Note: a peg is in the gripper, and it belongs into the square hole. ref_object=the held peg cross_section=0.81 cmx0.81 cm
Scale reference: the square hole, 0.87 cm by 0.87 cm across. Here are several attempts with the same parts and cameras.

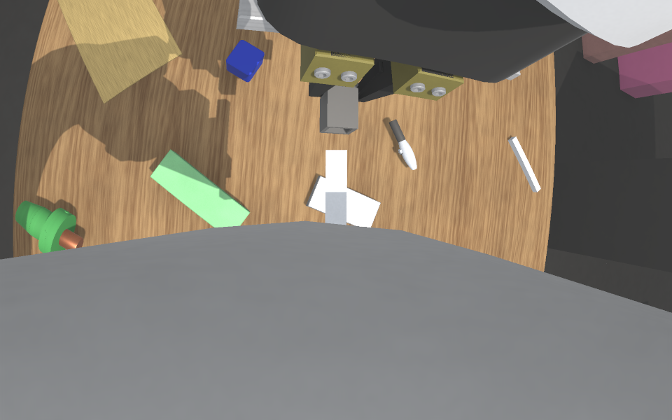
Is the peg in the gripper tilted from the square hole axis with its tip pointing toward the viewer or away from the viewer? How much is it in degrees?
0.0°

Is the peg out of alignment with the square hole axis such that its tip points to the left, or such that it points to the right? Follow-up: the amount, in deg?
0.0°

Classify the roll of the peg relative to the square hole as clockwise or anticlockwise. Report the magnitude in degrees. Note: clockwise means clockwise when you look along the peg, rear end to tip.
anticlockwise, 16.8°

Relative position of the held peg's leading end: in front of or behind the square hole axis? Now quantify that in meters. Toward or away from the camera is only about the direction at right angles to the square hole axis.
in front, 0.0029 m

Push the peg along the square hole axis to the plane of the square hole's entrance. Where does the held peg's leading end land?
[336, 129]

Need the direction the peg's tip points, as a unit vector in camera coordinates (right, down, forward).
[0.01, -1.00, 0.00]

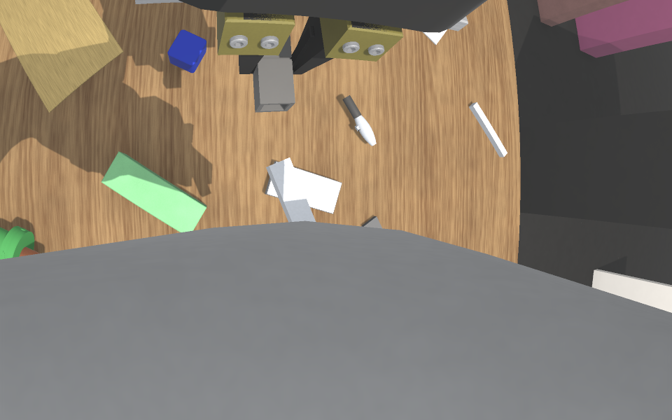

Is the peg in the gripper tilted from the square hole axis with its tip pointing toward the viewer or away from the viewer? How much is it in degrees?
toward, 4.9°

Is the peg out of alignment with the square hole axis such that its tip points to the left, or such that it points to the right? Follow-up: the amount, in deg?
left, 17.0°

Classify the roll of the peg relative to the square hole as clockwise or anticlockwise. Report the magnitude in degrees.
anticlockwise, 2.0°

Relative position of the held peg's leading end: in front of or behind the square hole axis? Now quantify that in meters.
behind, 0.0024 m

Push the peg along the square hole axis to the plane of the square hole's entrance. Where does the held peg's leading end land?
[273, 109]

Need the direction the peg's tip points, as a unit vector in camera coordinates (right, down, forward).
[-0.36, -0.92, -0.17]

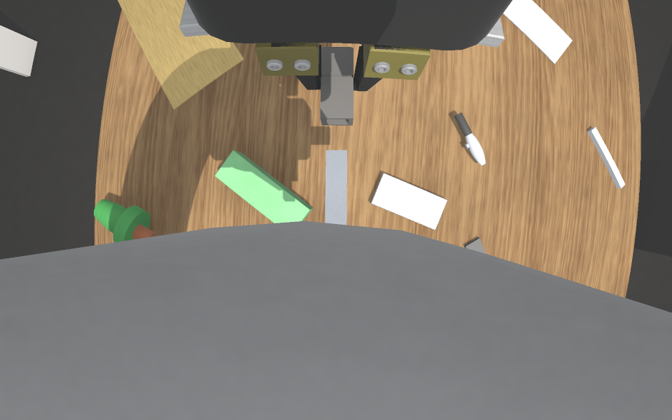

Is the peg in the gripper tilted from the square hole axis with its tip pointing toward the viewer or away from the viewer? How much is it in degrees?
0.0°

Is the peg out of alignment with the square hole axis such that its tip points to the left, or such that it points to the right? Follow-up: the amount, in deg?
0.0°

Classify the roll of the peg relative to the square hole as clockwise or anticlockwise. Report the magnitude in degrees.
0.0°

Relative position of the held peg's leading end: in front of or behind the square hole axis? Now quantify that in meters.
0.0000 m

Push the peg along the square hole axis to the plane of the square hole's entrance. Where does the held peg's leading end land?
[337, 122]

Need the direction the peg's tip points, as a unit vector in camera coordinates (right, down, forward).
[0.01, -1.00, 0.00]

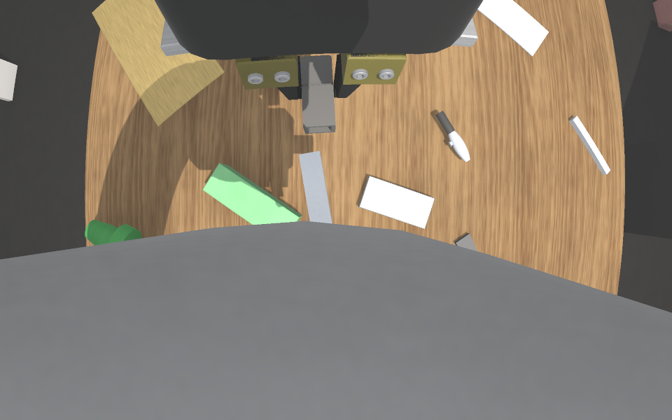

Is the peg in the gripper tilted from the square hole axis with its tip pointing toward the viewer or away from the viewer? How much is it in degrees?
away, 1.6°

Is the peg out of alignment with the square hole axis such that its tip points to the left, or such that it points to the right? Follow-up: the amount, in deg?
left, 6.4°

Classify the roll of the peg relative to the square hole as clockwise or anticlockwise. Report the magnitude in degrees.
anticlockwise, 1.7°

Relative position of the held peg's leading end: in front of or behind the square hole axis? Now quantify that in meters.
in front, 0.0007 m

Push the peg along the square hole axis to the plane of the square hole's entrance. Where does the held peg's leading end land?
[308, 129]

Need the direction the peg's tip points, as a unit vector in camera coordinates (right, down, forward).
[-0.17, -0.99, 0.03]

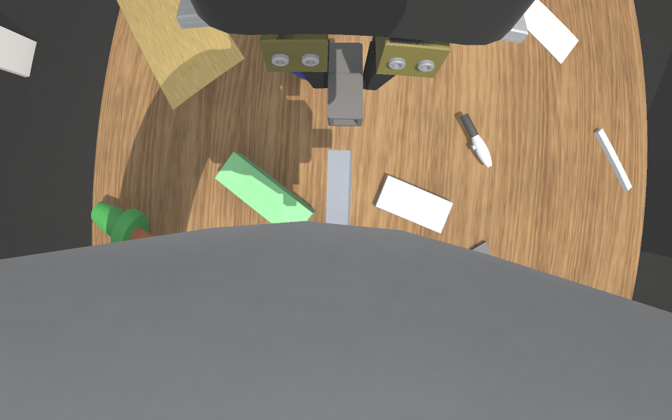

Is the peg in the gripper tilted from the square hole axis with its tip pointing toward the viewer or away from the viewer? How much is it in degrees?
toward, 5.2°

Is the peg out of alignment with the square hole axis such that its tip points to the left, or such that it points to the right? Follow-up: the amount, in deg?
right, 1.5°

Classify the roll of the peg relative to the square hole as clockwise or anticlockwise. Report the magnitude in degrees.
anticlockwise, 6.7°

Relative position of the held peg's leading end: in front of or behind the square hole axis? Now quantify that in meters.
behind, 0.0036 m

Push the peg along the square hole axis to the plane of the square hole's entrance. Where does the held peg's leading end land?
[340, 124]

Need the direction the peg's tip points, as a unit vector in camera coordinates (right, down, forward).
[0.03, -1.00, -0.09]

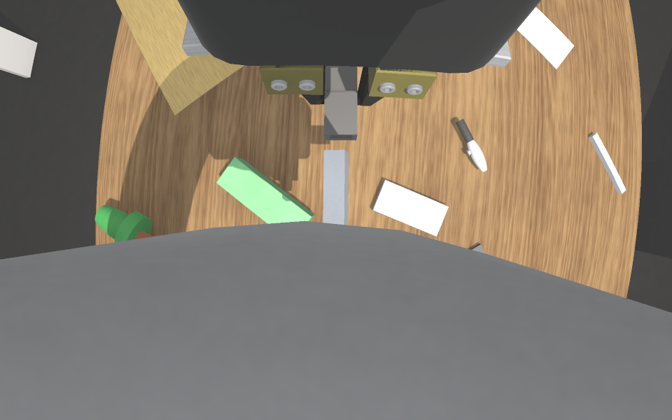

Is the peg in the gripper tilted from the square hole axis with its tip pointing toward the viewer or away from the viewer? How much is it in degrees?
0.0°

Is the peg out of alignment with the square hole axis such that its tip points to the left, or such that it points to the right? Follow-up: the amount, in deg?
0.0°

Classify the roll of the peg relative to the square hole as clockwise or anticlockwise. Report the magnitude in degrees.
anticlockwise, 10.9°

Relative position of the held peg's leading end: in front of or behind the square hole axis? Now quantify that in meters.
in front, 0.0003 m

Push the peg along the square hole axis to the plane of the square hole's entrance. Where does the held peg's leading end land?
[336, 137]

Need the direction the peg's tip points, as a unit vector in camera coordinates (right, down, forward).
[0.01, -1.00, 0.00]

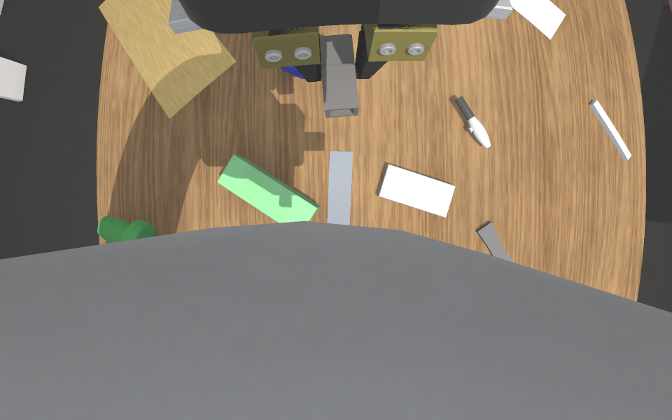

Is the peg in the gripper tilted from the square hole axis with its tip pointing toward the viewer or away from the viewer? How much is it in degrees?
toward, 9.6°

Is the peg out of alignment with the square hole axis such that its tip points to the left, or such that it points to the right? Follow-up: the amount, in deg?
right, 6.9°

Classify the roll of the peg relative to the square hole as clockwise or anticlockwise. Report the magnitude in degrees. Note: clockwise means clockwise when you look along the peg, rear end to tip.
clockwise, 0.6°

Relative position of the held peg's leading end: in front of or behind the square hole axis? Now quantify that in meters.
in front, 0.0033 m

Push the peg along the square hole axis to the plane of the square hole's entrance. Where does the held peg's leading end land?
[338, 111]

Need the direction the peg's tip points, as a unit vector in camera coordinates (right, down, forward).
[0.04, -0.98, -0.18]

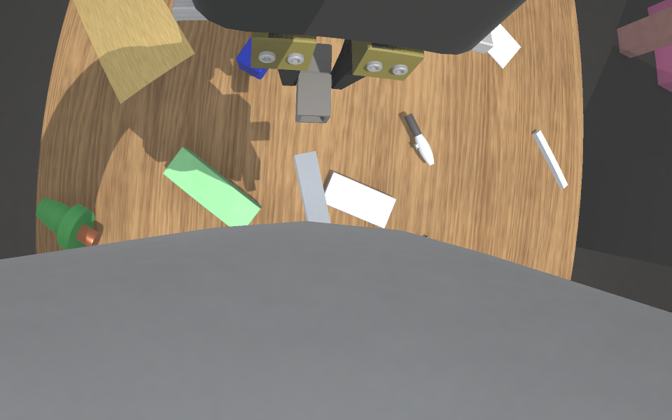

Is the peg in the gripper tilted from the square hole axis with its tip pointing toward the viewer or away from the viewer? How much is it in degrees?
toward, 1.6°

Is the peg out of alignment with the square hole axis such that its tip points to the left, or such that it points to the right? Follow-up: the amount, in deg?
left, 12.5°

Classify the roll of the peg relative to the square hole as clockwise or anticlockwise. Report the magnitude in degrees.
clockwise, 0.1°

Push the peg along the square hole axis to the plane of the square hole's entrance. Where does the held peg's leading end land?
[305, 119]

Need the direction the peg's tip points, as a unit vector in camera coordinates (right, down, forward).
[-0.20, -0.98, -0.05]
